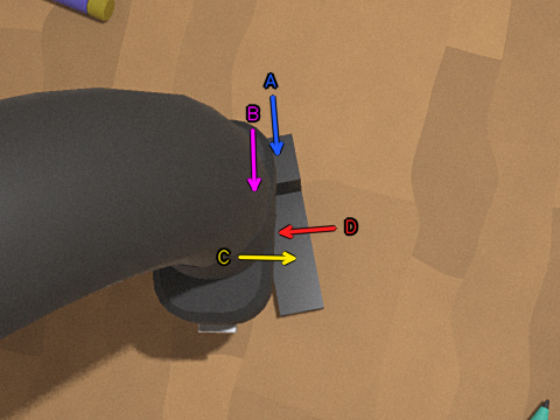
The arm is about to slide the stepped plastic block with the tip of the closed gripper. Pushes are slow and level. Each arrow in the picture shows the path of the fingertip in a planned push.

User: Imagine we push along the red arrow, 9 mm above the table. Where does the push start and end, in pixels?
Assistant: From (334, 228) to (281, 232)

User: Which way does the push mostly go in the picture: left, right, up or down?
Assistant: left

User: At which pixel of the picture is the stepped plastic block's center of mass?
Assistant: (282, 207)

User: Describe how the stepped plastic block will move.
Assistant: It slides, and turns clockwise by about 25° (seen from above).
